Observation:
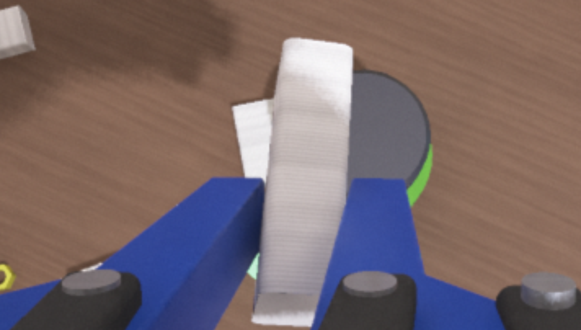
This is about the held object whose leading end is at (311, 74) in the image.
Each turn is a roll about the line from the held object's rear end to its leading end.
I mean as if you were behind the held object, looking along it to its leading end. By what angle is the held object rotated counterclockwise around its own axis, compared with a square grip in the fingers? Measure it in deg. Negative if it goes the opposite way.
-13

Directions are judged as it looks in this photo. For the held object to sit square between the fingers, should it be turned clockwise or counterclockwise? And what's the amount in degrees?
13 degrees counterclockwise

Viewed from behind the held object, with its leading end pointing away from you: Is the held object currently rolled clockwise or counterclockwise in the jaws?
clockwise

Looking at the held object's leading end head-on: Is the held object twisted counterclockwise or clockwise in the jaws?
counterclockwise
